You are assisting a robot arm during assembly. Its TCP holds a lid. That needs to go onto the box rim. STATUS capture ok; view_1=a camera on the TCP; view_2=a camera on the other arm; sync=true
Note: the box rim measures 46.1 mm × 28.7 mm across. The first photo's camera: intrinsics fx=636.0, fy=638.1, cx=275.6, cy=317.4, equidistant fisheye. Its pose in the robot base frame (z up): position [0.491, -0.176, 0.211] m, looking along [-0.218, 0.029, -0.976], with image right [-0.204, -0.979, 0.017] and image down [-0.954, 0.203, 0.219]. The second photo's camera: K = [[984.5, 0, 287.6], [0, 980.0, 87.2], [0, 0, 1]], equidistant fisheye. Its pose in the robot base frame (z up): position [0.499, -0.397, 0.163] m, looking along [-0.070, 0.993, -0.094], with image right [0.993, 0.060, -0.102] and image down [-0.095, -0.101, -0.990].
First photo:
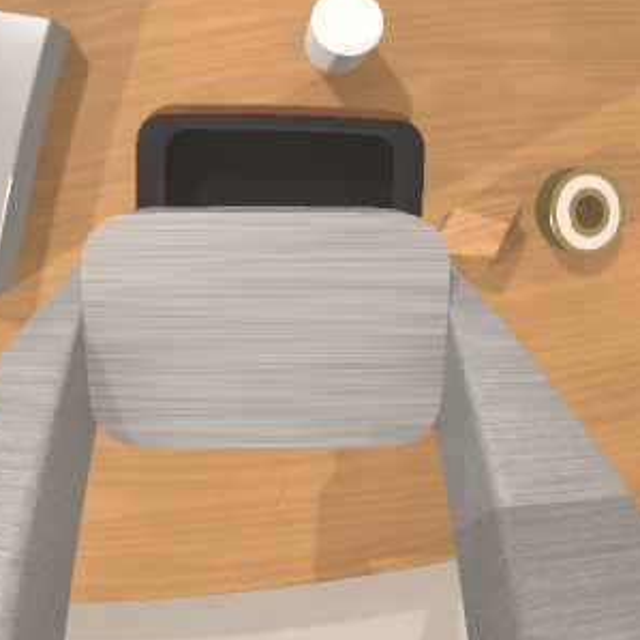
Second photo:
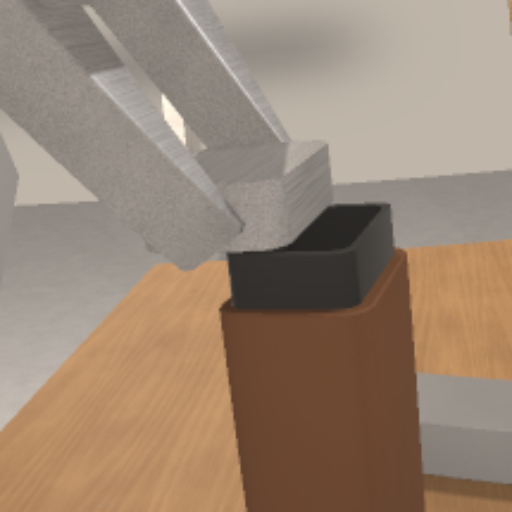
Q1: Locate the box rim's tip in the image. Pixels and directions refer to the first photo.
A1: (280, 204)

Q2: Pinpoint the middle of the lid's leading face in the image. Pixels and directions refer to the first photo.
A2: (265, 312)

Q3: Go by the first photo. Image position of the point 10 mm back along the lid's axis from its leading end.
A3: (265, 327)

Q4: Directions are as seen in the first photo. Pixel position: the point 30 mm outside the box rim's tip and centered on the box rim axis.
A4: (286, 216)

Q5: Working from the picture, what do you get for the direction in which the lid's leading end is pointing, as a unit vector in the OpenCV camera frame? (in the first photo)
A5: [-0.02, -0.23, 0.97]

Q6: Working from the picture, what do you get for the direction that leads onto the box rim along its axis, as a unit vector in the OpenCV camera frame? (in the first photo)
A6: [-0.02, -0.22, 0.98]

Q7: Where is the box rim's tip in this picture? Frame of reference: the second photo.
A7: (313, 227)

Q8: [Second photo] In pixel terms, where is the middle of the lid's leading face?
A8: (245, 223)

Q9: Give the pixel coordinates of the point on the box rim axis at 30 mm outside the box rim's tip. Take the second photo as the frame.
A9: (300, 98)

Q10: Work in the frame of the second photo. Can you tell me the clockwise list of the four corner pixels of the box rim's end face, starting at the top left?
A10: (220, 256), (283, 206), (393, 202), (352, 253)

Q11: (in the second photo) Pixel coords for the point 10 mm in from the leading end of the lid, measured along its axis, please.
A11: (240, 182)

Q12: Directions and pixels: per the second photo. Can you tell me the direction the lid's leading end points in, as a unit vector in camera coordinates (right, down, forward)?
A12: [0.11, 0.99, 0.09]

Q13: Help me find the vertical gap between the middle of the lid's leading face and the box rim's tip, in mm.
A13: 1.0 mm

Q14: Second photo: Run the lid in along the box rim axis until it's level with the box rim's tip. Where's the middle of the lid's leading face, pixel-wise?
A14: (245, 227)

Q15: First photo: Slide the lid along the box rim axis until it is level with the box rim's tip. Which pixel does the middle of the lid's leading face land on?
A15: (265, 311)

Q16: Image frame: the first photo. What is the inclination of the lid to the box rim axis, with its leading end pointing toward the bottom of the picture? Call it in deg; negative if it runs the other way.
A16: -0.4

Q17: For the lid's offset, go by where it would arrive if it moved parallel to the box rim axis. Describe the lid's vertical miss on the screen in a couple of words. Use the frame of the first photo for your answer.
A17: Too far down

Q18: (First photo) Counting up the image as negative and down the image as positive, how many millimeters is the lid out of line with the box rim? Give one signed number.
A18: +17.2 mm

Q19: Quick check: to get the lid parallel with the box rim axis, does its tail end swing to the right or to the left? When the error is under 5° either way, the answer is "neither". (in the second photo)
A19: neither

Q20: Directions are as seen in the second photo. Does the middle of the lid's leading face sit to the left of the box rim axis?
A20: Yes
